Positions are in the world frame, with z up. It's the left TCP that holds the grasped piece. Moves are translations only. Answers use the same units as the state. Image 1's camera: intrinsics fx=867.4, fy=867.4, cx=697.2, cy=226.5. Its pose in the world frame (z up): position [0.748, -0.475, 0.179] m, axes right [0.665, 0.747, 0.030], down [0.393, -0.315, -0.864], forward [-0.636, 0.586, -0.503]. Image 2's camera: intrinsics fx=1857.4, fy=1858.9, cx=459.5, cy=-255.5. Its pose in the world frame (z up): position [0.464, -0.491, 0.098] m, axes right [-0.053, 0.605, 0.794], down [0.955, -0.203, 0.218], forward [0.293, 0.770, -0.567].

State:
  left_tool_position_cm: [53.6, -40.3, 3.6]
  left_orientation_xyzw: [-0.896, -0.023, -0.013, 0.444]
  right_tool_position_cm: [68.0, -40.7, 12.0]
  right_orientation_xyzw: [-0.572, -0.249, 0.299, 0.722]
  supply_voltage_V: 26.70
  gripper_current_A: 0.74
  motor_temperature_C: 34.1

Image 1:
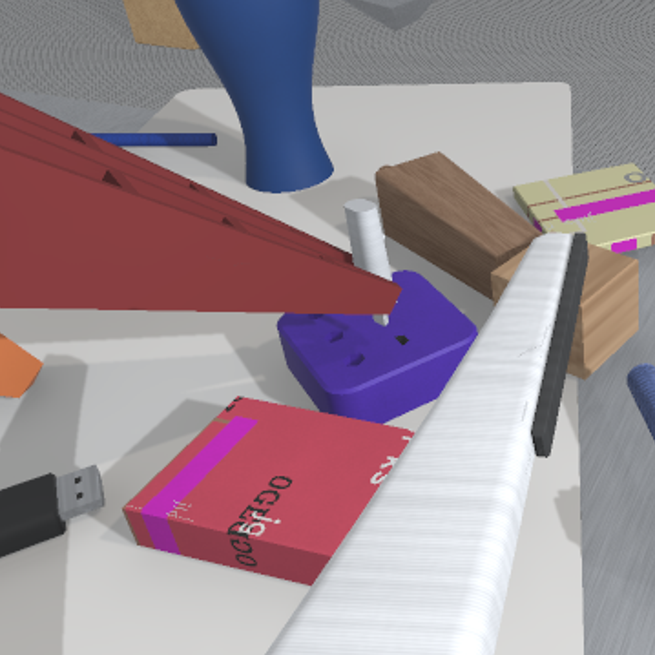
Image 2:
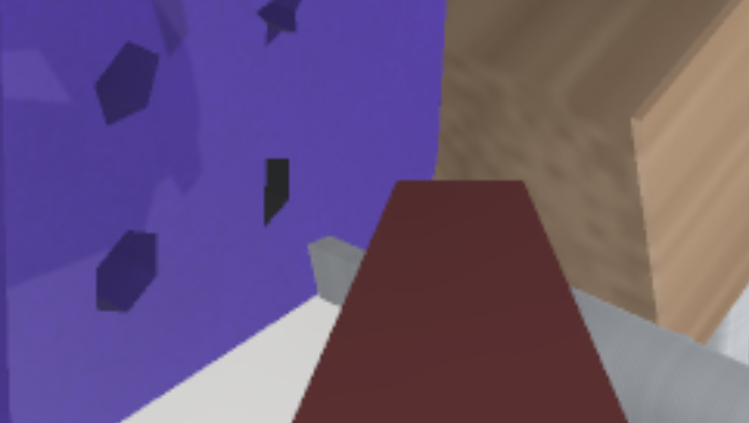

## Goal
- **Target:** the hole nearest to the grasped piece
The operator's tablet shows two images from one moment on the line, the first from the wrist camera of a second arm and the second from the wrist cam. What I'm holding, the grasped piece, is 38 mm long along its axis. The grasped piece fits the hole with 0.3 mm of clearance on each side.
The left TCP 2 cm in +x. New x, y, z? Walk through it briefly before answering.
Now at [53.6, -40.3, 3.6]
Move by [2.0, 0.0, 0.0]
x: 53.6 + 2.0 = 55.6
y: -40.3 + 0.0 = -40.3
z: 3.6 + 0.0 = 3.6
Answer: [55.6, -40.3, 3.6]
